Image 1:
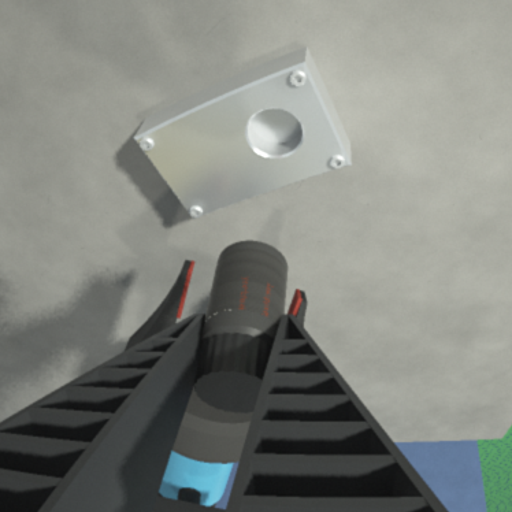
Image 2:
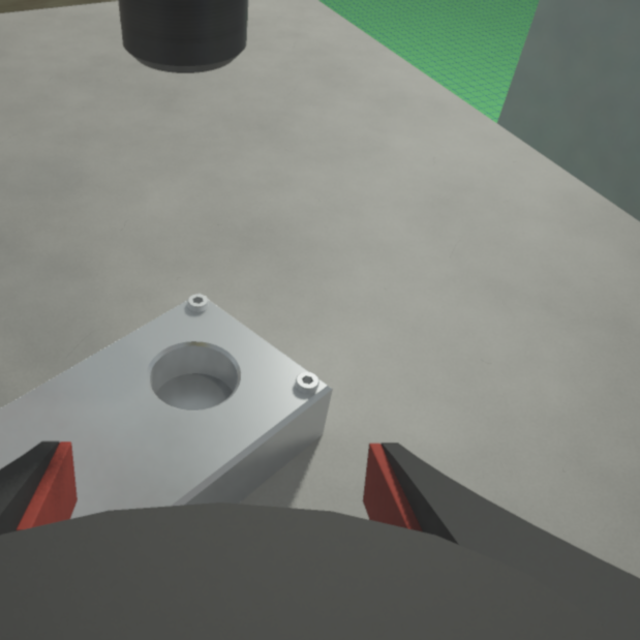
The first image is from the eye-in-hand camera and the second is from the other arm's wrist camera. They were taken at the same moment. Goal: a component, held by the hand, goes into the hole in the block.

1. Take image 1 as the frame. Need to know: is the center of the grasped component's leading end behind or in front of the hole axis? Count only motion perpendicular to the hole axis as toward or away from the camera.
in front
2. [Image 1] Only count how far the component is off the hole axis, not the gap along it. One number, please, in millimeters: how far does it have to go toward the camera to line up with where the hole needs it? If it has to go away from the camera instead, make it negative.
-1 mm
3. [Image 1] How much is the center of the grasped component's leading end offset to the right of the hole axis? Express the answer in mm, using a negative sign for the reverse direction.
0
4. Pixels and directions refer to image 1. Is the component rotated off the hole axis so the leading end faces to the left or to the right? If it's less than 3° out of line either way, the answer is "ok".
ok
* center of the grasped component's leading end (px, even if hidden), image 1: (253, 262)
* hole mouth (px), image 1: (274, 133)
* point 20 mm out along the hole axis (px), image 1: (270, 155)
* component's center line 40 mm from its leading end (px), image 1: (238, 363)
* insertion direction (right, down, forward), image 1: [0.01, -0.79, 0.61]
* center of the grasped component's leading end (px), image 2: (185, 52)
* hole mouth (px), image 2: (193, 374)
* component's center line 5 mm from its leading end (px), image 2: (184, 23)
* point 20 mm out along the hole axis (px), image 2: (192, 324)
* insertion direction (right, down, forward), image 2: [-0.02, 0.67, 0.75]
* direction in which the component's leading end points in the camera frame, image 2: [-0.02, 0.67, 0.74]
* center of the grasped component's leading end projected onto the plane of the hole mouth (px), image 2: (194, 371)
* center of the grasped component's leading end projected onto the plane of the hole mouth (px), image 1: (275, 132)
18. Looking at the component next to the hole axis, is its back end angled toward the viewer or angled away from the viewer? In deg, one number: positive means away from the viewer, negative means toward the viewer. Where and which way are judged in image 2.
0
